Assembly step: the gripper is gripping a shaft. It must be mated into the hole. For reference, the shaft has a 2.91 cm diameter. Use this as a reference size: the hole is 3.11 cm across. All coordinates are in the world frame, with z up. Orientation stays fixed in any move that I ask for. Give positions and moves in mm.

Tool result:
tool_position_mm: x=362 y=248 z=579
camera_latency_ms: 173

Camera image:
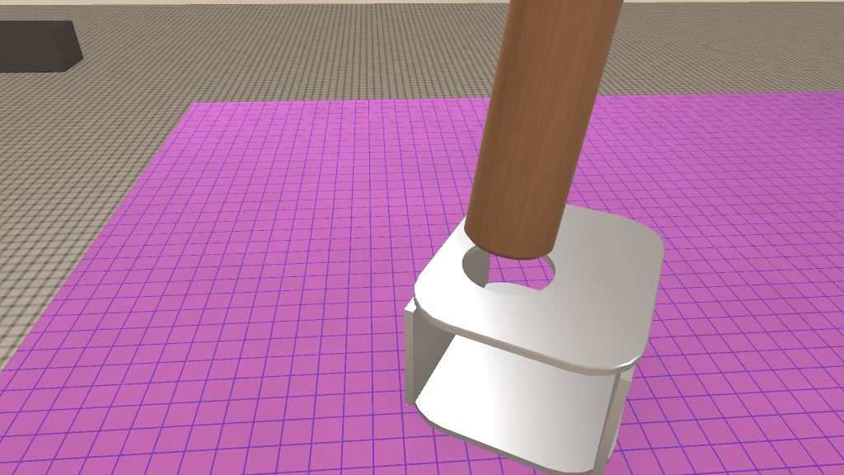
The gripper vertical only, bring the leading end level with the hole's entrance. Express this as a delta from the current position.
x=0 y=0 z=-11
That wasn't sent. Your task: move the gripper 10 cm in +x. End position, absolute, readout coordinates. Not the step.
x=462 y=248 z=579
